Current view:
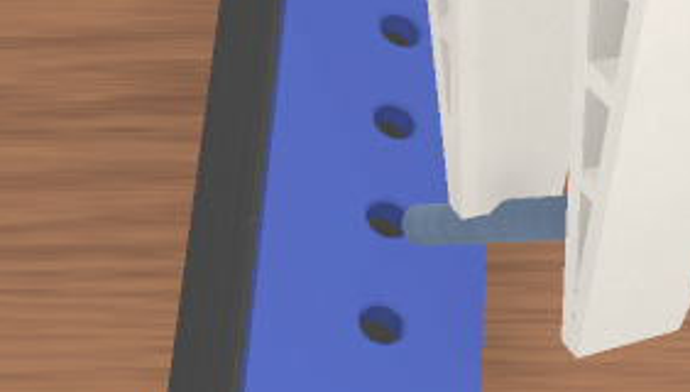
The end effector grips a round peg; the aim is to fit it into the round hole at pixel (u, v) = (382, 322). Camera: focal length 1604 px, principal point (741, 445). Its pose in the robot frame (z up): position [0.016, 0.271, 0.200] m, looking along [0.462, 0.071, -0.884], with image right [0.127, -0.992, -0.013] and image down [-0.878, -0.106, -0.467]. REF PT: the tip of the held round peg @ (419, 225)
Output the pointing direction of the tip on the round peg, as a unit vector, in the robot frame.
[0.32, 0.73, -0.60]
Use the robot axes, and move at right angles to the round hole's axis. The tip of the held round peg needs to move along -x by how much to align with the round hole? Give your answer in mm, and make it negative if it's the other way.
7.5
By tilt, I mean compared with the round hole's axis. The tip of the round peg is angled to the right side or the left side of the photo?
It is angled to the left side.
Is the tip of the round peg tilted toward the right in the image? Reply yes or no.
no
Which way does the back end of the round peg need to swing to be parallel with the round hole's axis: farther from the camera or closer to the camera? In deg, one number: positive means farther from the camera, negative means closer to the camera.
20
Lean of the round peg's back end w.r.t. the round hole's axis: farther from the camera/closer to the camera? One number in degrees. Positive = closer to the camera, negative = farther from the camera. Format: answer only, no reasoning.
20
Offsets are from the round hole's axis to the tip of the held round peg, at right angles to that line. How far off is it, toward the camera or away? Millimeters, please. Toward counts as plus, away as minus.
-7.3 mm
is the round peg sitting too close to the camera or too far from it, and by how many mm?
too far from the camera, 7.3 mm
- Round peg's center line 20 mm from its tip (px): (507, 220)
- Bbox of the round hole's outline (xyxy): [360, 303, 404, 341]
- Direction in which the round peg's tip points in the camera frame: [-0.68, -0.07, 0.73]
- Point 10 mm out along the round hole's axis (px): (403, 284)
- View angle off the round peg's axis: 32 degrees
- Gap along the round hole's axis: 13.4 mm
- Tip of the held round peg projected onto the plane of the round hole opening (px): (391, 278)
